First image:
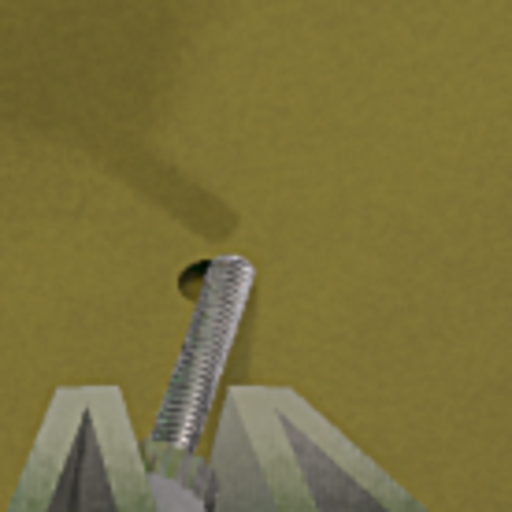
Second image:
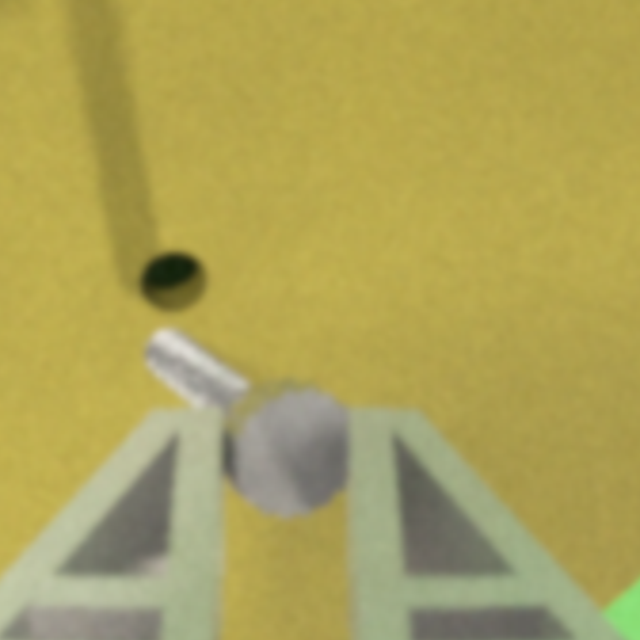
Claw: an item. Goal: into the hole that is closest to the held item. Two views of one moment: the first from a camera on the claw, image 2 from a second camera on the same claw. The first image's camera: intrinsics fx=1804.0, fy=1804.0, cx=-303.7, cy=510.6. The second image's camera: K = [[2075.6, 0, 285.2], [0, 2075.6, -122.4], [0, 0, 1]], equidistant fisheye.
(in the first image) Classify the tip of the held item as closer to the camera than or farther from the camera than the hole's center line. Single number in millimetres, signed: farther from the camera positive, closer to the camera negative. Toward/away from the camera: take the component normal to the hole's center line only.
-3.3
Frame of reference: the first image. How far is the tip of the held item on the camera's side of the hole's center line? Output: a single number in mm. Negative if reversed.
+3.3
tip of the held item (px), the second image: (166, 351)
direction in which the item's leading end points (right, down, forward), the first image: [0.39, -0.79, 0.47]
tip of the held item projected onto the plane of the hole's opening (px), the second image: (162, 334)
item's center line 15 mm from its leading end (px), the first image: (173, 441)
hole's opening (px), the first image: (208, 282)
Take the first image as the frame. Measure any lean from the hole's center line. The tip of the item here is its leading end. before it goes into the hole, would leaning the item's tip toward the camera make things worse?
yes
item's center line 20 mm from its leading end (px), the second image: (296, 453)
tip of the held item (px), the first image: (232, 268)
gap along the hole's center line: 2.4 mm
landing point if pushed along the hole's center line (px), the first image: (231, 244)
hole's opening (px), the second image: (173, 282)
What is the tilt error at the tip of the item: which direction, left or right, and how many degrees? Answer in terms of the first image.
Right, 16°
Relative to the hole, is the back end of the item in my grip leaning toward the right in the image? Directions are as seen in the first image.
No
